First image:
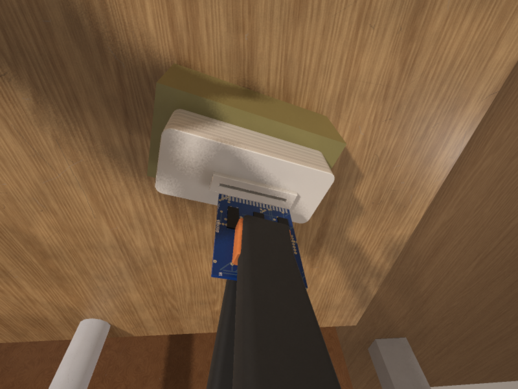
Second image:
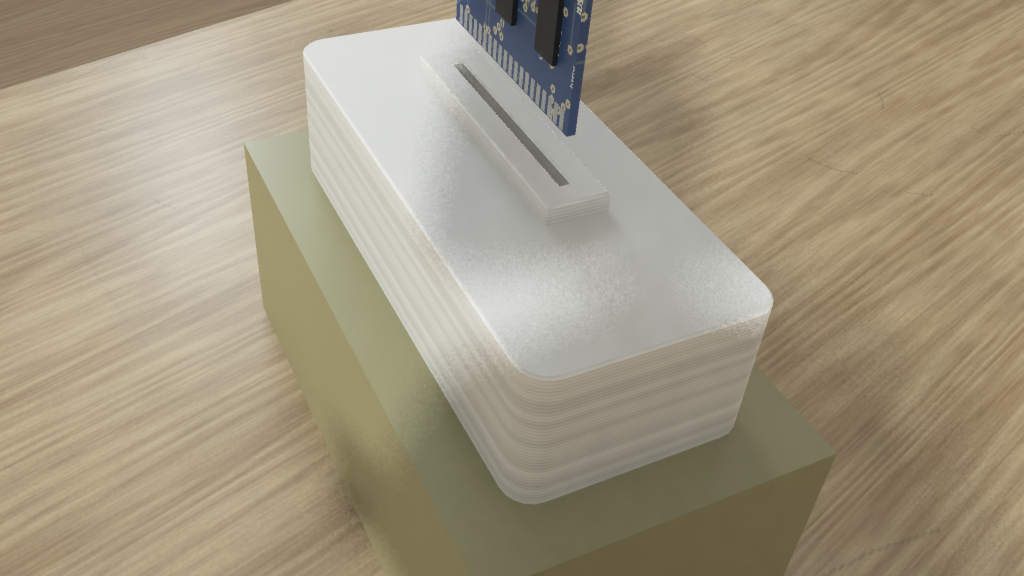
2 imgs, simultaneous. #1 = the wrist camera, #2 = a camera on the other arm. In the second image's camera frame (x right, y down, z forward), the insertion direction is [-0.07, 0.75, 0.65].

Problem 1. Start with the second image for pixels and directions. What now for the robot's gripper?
It's lined up and straight, so slide it straight in.
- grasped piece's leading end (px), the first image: (255, 202)
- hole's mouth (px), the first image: (254, 193)
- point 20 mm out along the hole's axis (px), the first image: (256, 216)
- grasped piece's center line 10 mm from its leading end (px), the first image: (256, 214)
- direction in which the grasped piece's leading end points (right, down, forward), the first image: [-0.07, -0.62, 0.78]
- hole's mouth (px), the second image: (507, 118)
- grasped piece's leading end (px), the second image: (510, 73)
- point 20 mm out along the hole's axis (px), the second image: (515, 12)
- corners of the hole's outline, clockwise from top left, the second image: (453, 62), (462, 61), (570, 182), (560, 184)
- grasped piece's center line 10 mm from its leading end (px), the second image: (515, 19)
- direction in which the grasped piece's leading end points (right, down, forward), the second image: [-0.07, 0.75, 0.65]
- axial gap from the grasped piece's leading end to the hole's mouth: 8.8 mm
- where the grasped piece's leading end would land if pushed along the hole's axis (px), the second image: (507, 118)
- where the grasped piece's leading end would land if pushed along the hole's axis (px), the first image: (254, 193)
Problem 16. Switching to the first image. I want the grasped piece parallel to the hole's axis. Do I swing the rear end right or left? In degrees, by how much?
0°
